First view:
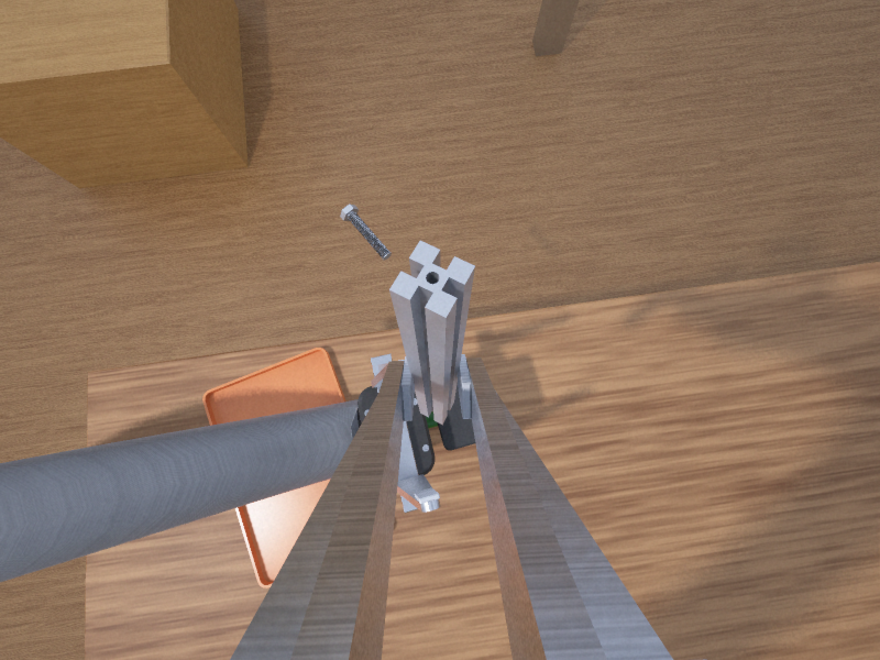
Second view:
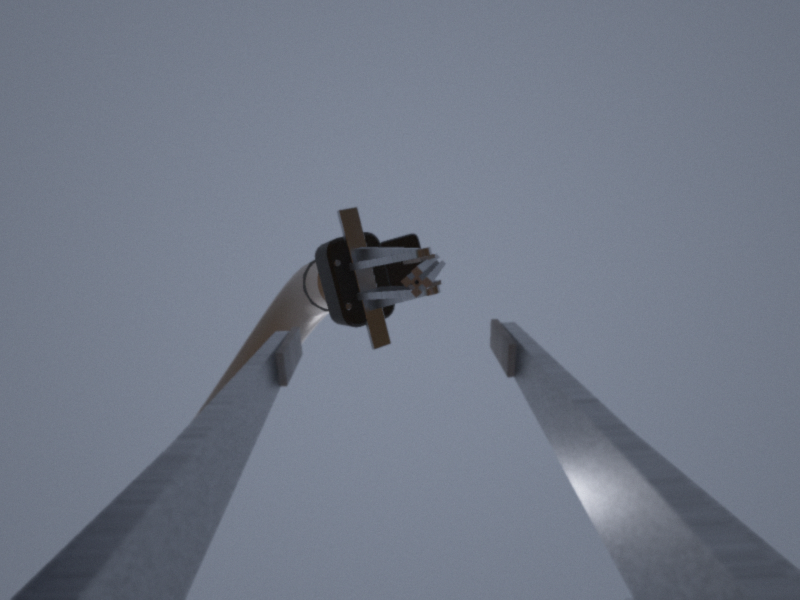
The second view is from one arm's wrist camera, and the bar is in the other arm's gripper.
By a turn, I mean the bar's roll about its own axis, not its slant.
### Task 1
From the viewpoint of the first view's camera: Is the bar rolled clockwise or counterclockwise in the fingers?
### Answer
clockwise
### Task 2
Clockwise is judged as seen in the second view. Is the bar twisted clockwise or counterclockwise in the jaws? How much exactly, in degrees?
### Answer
counterclockwise, 30°
